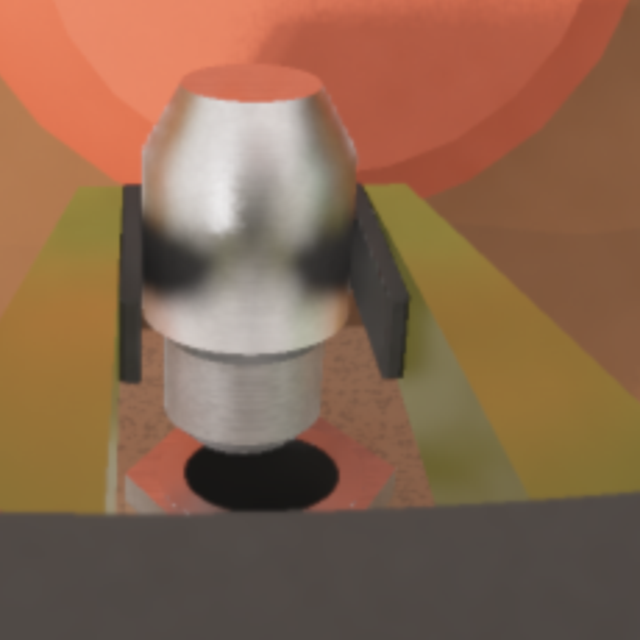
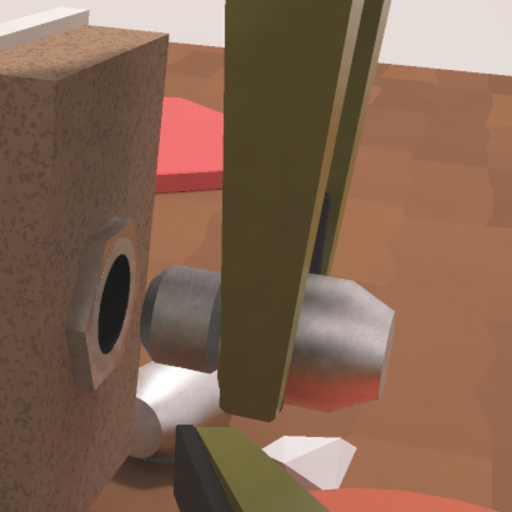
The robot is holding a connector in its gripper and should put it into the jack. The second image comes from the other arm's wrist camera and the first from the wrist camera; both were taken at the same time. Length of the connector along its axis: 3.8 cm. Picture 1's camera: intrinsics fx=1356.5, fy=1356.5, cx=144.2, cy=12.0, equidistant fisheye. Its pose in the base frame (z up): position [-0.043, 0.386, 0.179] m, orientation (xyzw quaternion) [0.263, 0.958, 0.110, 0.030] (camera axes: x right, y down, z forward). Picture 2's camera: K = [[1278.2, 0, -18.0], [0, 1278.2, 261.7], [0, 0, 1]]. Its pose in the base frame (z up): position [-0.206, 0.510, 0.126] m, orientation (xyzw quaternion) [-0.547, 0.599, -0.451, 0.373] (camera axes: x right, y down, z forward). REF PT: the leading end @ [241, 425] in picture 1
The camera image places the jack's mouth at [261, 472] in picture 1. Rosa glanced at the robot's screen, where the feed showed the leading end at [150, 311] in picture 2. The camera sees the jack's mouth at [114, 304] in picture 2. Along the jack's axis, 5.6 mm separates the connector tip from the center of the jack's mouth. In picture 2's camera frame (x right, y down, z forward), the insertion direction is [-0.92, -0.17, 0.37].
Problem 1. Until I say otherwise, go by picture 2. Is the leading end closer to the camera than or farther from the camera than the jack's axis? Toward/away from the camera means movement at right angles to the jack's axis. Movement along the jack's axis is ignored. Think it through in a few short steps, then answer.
Picture 2: leading end at [150, 311], jack at [114, 304]
Picture 1: leading end at [241, 425], jack at [261, 472]
Let g be the gap along the axis, d the offset away from picture 2's camera, and s the offset downward in picture 2
s ≈ 0.0 mm
In picture 2 it looks 6.0 mm out along the axis: 0.96 g + 0.27 d = 6.0
In picture 1 it looks -2.3 mm across the axis (right is positive): -0.97 d + 0.26 s = -2.3
Solving: g = 5.6 mm, d = 2.4 mm
Final answer: farther
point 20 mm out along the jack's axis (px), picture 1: [268, 306]
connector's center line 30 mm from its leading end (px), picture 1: [249, 159]
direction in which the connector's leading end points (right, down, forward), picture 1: [0.00, 0.97, 0.23]
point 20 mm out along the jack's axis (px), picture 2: [234, 326]
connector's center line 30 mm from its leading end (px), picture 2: [335, 345]
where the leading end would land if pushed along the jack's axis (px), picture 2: [118, 305]
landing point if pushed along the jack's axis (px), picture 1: [240, 468]
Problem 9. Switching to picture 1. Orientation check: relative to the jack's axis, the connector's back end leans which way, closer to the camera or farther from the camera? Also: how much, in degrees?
0°
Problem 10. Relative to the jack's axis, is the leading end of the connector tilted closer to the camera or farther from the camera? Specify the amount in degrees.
0°
